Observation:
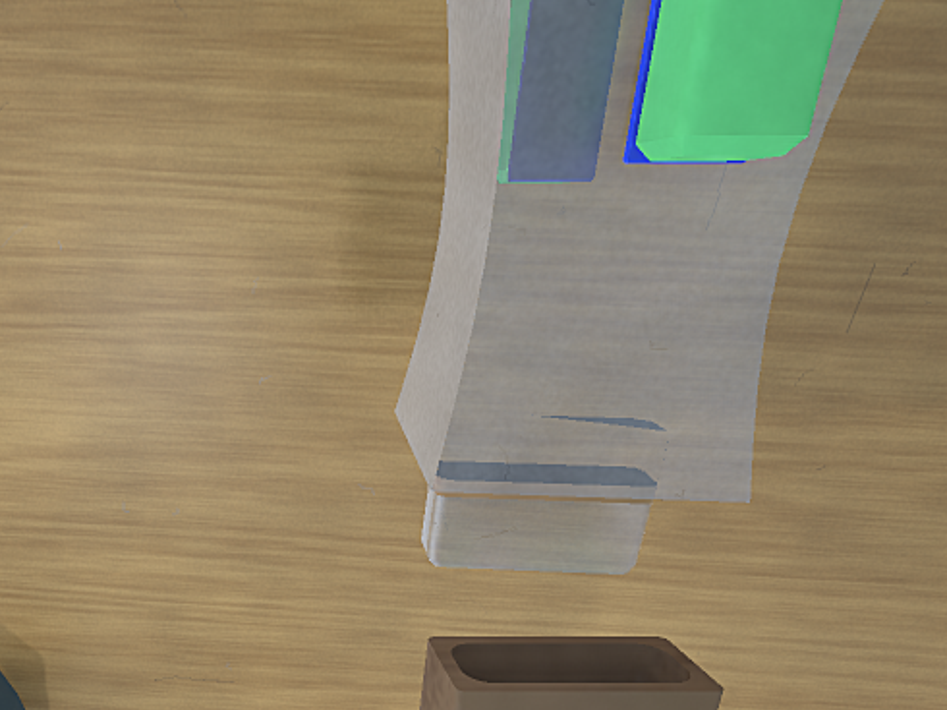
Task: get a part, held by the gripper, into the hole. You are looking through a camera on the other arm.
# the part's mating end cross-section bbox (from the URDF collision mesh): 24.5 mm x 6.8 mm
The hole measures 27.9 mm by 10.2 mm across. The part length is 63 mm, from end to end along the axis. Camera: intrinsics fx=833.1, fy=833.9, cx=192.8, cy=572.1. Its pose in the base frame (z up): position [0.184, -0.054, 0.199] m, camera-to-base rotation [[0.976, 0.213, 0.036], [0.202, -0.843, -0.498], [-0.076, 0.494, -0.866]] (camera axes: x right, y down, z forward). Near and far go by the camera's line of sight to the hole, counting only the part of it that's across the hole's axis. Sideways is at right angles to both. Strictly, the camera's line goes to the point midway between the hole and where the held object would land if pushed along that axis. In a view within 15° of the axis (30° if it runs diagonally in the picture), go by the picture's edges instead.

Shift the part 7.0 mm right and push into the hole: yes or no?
No. Swing the part's back end 3 deg away from the camera, pivoting on its tip. Twist it 5 deg counterclockwise, as seen from its back end. Then make that move, and slide it straight in.
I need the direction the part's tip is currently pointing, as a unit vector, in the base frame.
[0.21, -0.98, 0.06]
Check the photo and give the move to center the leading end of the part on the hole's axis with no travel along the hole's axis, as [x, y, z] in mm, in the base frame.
[6.3, 1.7, 2.6]
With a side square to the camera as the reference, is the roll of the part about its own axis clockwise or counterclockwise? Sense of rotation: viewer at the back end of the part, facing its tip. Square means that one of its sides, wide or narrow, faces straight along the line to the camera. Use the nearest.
Counterclockwise
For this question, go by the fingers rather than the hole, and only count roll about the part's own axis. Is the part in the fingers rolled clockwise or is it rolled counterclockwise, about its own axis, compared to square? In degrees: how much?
Clockwise, 4 deg
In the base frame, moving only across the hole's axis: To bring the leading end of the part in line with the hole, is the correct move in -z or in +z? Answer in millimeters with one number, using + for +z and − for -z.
2.6
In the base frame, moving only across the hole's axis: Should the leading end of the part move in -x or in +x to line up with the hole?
+x
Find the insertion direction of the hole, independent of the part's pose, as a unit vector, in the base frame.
[0.21, -0.97, 0.12]
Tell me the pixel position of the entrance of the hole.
(567, 662)
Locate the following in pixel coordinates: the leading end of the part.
(523, 559)
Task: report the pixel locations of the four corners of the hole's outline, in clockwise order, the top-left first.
(444, 643), (657, 643), (701, 683), (468, 683)
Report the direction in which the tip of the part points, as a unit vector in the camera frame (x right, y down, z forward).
[0.00, 0.90, 0.44]
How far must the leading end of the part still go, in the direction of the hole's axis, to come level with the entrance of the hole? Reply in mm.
12.7 mm
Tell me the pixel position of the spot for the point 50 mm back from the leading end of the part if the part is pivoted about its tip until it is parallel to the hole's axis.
(600, 92)
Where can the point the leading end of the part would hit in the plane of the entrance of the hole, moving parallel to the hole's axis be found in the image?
(508, 650)
